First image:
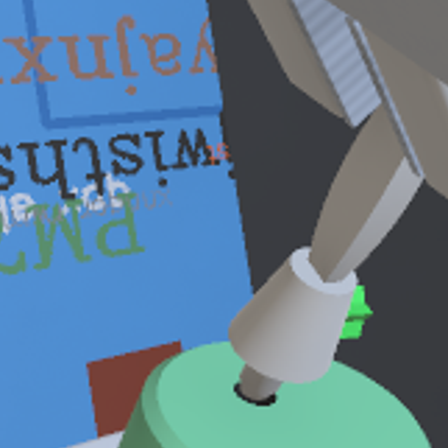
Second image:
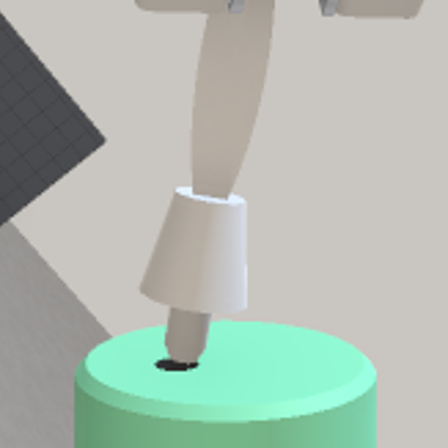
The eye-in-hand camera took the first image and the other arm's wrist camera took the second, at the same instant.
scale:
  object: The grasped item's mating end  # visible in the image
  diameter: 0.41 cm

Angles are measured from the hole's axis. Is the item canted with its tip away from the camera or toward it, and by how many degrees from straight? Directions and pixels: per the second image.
Tip away from the camera, 2°
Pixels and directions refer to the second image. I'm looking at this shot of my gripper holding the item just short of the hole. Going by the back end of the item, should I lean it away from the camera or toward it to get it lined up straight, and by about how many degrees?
Away from the camera, 2°
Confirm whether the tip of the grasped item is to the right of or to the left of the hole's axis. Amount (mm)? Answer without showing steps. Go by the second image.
1 mm right
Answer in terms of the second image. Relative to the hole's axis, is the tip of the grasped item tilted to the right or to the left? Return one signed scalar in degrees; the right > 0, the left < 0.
-10
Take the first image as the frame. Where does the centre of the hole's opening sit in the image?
(255,393)
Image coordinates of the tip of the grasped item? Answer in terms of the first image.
(253,390)
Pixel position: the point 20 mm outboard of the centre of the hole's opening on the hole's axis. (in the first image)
(329,226)
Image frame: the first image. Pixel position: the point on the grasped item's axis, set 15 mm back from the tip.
(318,280)
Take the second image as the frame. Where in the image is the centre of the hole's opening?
(176,364)
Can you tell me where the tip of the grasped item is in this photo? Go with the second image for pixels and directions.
(182,358)
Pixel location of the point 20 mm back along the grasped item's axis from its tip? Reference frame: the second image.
(216,157)
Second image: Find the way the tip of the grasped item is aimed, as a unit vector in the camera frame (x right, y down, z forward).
[-0.17, 0.98, 0.06]
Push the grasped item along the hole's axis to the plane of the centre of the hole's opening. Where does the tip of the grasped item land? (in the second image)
(182,367)
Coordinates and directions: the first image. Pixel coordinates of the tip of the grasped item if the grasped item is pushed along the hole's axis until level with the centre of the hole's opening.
(250,397)
